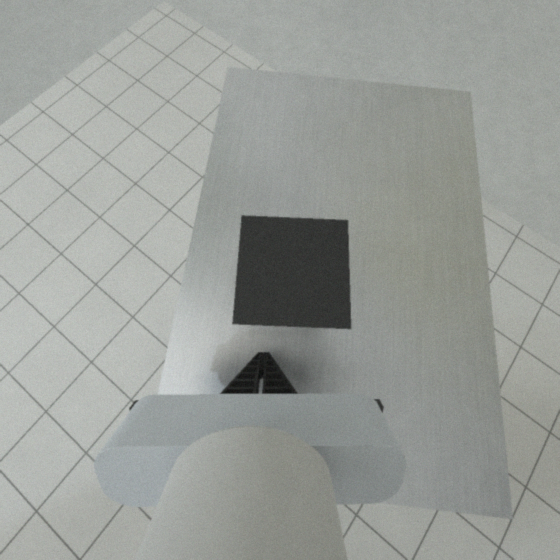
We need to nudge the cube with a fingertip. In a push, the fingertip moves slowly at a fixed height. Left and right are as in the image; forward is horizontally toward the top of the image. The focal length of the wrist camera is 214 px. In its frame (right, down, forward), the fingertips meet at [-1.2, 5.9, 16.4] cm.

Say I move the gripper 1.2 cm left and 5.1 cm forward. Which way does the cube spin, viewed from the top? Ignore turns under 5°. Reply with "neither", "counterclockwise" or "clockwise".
clockwise
